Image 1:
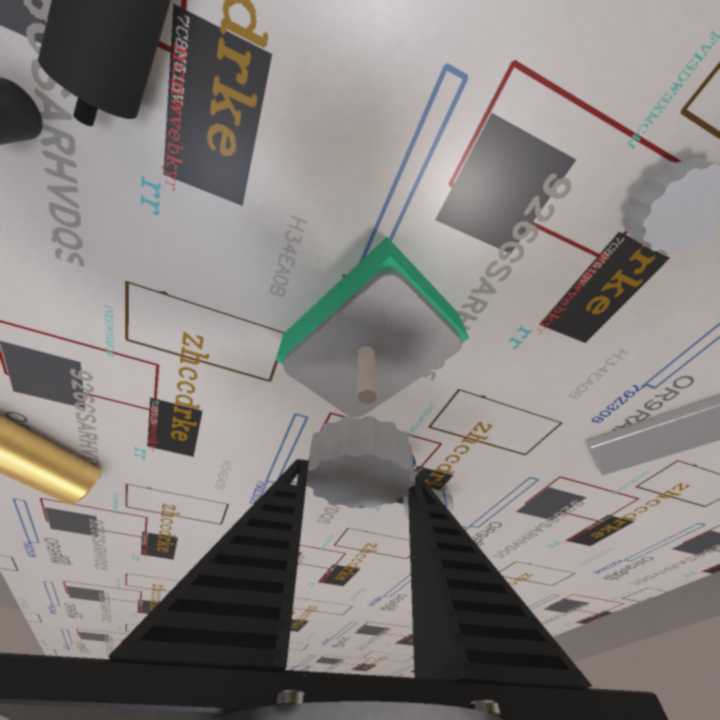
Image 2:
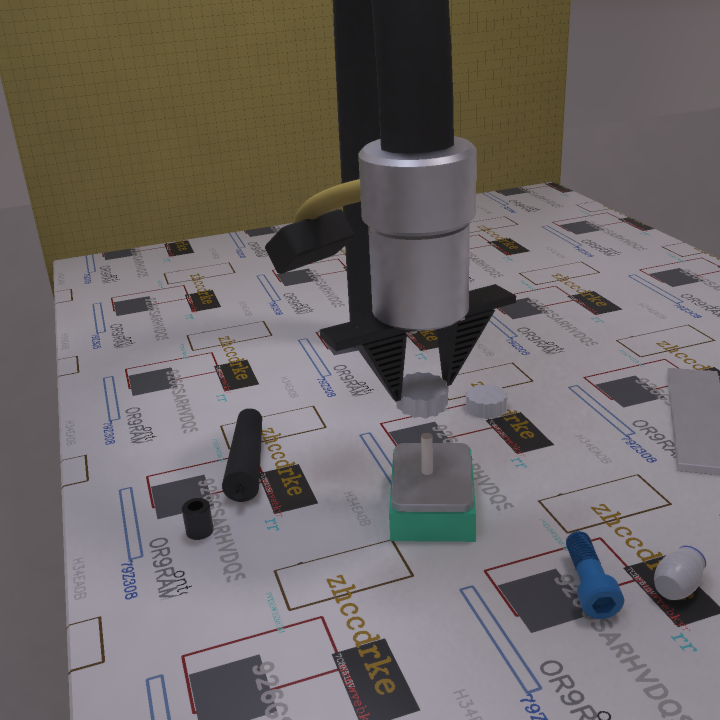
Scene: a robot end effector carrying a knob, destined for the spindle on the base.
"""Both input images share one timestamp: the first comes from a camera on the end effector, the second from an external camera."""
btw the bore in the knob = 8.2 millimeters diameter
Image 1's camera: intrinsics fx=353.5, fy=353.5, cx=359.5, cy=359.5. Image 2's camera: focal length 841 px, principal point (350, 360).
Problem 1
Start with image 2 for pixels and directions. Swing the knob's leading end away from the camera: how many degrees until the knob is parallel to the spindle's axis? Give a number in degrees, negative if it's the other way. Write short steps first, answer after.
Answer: Leading end at (421, 403)
10 mm back along its center line: (421, 390)
If it were straight, that would be at (421, 390)
The difference has a component of 0.5 px closer to the camera
At about 0.75 px/mm, that's 0.5 / 0.75 = 0.7 mm
Its back end leans asin(0.7 / 10) = 4° that way, so its leading end points farther from the camera
Answer: -4

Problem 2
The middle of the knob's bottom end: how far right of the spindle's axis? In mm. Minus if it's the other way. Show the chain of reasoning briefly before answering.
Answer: Leading end at (421, 403), spindle at (426, 435)
Gap along the axis ≈ 26.4 mm
Pushed straight on, it lands at (422, 436)
Its miss has a component of 4.5 px left
Scale that way ≈ 1.47 px/mm
Offset = 4.5 / 1.47 = 3.1 mm
Answer: -3.1

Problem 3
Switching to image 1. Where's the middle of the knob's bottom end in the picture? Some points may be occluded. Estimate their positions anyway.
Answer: (360, 446)

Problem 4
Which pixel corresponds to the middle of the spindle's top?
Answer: (367, 397)

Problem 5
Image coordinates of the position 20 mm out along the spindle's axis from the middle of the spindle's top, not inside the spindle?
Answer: (368, 435)

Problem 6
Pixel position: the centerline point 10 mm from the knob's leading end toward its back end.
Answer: (360, 473)

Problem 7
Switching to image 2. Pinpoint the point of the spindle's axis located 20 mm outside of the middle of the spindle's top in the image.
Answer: (426, 410)

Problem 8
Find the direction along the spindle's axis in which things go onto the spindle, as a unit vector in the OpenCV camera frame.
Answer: [0.06, 0.89, 0.46]

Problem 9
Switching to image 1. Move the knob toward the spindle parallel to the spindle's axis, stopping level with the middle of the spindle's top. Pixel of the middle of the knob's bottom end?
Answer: (360, 394)

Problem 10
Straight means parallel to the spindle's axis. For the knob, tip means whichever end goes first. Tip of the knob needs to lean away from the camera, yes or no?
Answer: Yes

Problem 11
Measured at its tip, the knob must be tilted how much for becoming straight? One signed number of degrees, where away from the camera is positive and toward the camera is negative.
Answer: +4°
